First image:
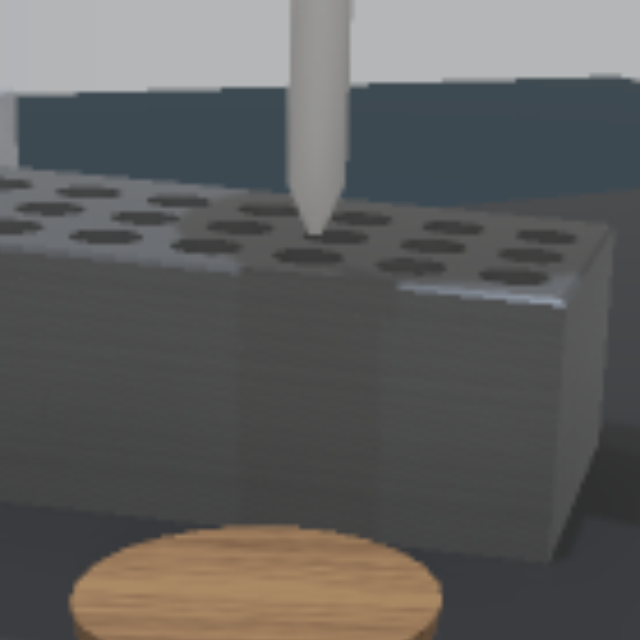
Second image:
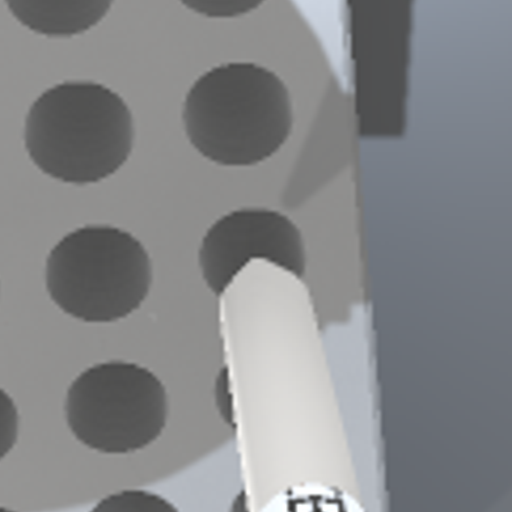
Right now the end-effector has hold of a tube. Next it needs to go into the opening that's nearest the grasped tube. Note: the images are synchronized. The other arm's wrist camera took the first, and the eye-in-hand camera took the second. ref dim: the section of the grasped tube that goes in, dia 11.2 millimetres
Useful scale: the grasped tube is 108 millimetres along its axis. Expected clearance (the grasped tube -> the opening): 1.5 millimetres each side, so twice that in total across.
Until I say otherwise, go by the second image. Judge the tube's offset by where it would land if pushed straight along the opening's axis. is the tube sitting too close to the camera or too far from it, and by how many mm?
too close to the camera, 1.1 mm
